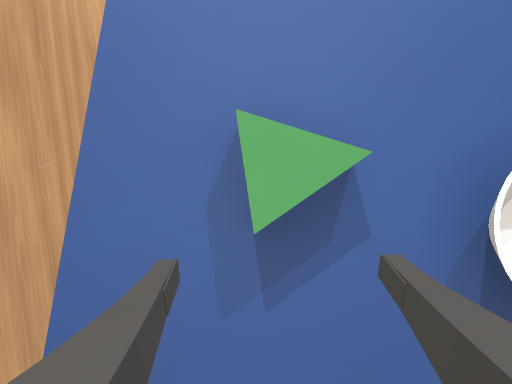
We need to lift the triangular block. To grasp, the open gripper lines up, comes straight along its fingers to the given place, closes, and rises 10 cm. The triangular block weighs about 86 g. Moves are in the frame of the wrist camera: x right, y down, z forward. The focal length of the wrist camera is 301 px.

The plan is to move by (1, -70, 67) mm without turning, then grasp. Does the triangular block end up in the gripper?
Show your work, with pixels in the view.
Open fingertips: (211, 115) and (332, 113)
Their height above the table: 40 mm
Way in: clear.
Between the pads: nothing. They close 4 mm short of it.
Answer: No

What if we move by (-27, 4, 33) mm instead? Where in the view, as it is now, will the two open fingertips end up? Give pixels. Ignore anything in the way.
(138, 259) and (291, 255)

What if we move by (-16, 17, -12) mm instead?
(115, 333) and (341, 327)
